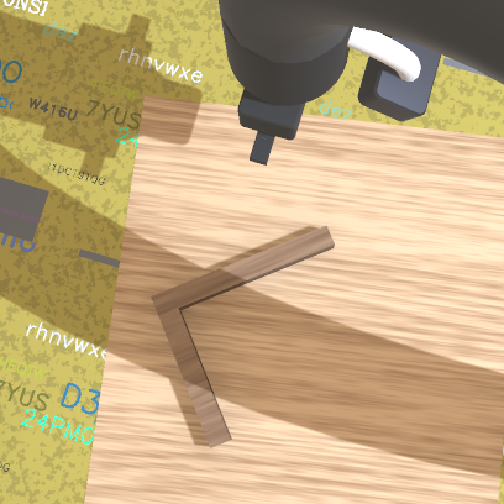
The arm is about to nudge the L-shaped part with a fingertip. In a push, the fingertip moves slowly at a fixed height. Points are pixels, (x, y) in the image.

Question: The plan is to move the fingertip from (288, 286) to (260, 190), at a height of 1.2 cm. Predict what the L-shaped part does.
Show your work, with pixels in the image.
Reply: In the image, it goes mostly up.
The center of mass is at (223, 316).
The push's line passes right of the center of mass.
Pushing up, right of the center of mass, turns it counterclockwise.
Answer: It slides, and turns counterclockwise by about 35° (seen from above).
